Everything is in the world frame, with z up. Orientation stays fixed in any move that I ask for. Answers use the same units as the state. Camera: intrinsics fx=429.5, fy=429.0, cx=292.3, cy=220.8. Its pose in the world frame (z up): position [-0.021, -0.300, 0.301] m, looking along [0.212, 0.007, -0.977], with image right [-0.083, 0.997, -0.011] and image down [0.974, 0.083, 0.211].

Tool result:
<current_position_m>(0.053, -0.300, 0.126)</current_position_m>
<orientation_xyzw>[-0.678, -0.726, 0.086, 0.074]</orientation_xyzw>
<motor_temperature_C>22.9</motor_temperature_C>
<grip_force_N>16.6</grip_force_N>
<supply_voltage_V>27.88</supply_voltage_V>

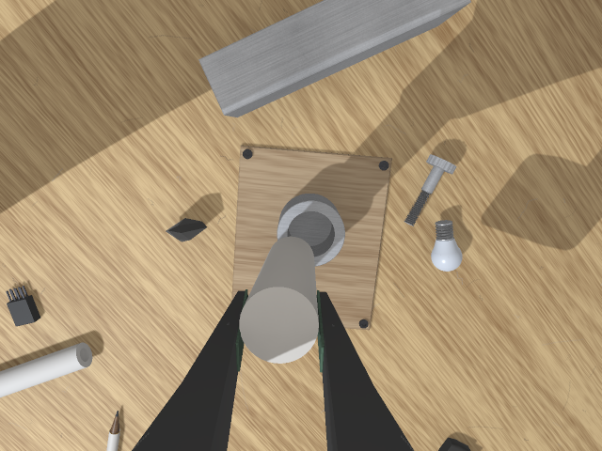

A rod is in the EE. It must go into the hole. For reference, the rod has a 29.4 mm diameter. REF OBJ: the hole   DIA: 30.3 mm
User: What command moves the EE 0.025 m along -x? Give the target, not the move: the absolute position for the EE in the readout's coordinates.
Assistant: (0.028, -0.300, 0.126)

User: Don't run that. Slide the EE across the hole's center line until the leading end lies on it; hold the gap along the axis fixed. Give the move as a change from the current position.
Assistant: (-0.016, 0.011, 0.000)
